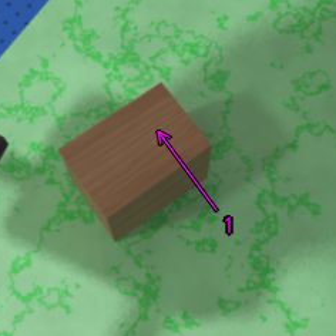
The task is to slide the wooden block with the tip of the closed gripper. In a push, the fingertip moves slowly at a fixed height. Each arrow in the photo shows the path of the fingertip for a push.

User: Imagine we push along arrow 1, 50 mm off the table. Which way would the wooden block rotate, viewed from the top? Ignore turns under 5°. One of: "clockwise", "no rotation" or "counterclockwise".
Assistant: counterclockwise
